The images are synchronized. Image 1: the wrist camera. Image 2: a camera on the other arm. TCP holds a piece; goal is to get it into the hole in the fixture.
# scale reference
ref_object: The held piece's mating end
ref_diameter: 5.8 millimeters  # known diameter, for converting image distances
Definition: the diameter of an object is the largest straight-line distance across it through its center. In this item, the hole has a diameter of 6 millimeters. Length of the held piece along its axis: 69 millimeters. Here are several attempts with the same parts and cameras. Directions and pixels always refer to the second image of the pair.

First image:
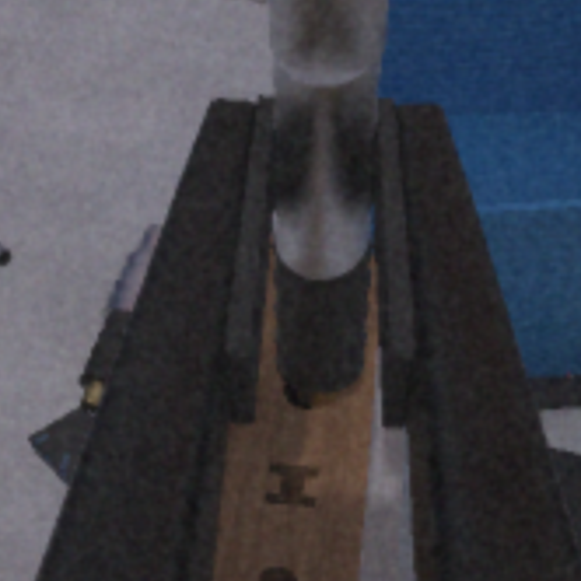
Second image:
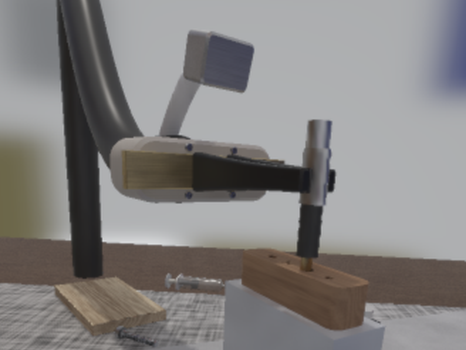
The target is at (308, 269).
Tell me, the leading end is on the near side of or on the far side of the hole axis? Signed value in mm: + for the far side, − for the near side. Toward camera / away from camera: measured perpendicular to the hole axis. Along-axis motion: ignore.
-1.3
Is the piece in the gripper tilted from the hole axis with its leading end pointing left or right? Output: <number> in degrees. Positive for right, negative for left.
0
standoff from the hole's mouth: 0.2 mm

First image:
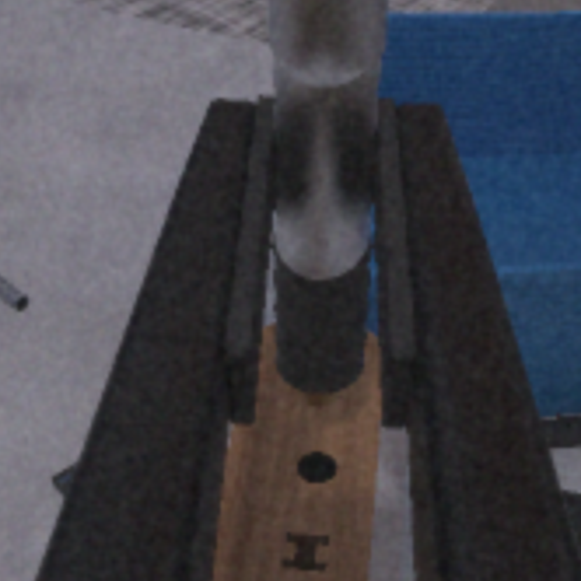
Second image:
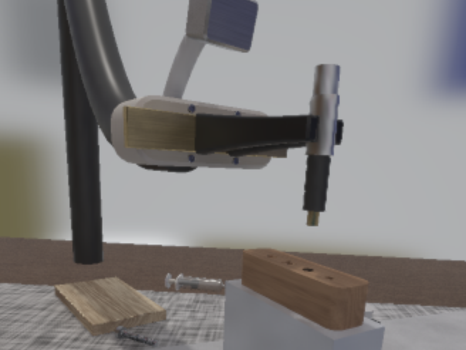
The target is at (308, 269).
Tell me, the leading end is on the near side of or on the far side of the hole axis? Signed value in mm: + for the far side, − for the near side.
0.0
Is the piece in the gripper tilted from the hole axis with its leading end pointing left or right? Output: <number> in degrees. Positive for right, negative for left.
0
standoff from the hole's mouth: 22.4 mm

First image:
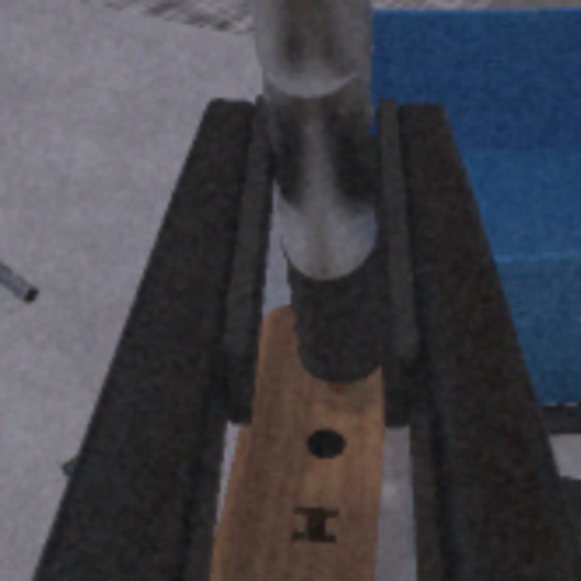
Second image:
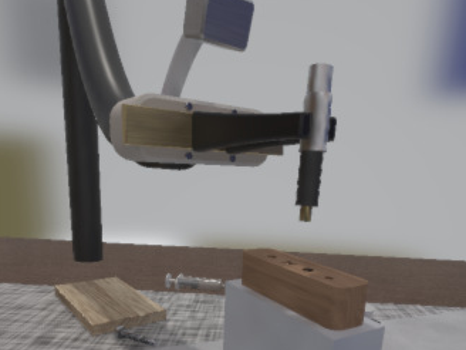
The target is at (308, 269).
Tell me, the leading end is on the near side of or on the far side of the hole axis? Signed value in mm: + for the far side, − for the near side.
0.7
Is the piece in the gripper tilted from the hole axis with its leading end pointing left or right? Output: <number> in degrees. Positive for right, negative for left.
-1
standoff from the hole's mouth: 24.0 mm

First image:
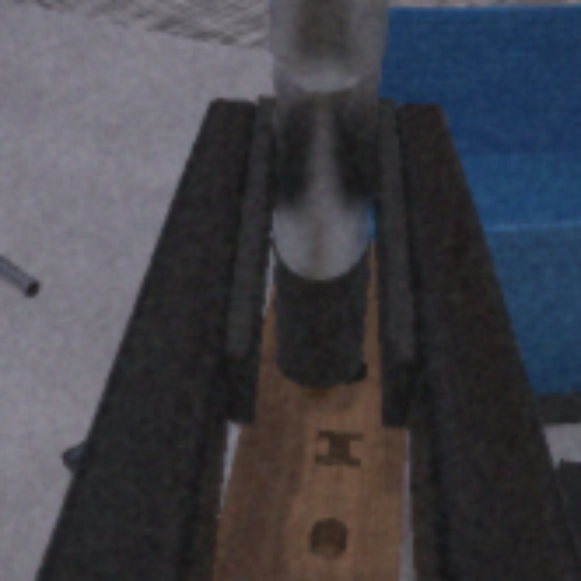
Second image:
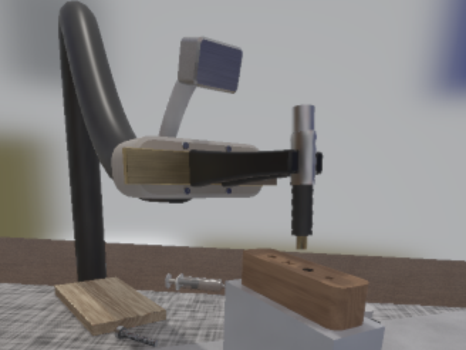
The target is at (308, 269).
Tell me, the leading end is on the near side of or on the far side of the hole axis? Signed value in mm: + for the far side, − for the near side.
9.8
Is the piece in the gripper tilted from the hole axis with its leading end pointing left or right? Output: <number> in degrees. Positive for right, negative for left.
4
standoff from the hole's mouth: 8.3 mm

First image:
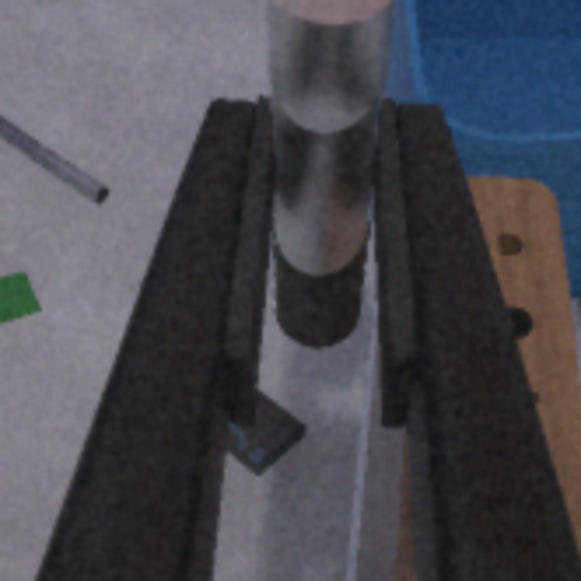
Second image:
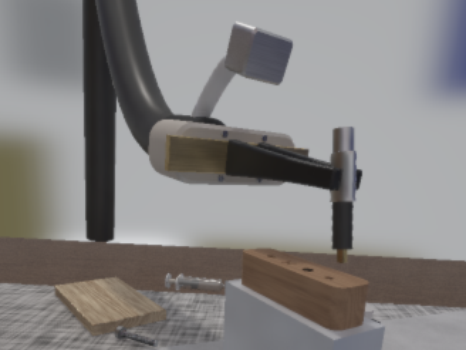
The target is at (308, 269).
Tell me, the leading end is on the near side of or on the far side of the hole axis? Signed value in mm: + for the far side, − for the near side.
22.5
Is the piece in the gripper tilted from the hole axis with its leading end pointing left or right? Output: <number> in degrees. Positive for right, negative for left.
6
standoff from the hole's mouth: 0.5 mm

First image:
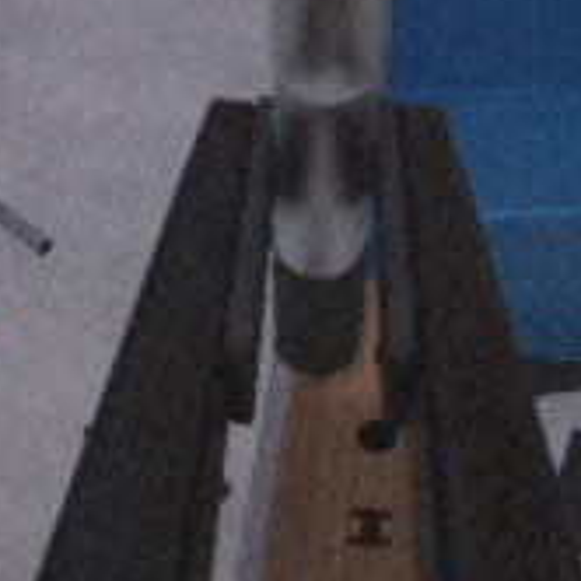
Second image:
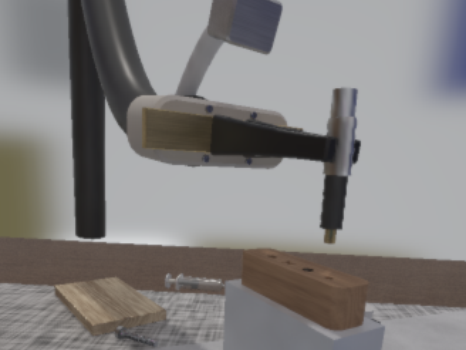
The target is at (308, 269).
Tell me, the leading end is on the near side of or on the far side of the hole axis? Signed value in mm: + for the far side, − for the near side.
4.1
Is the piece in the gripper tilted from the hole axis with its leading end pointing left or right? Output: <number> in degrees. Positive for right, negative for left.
0
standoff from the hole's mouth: 13.9 mm
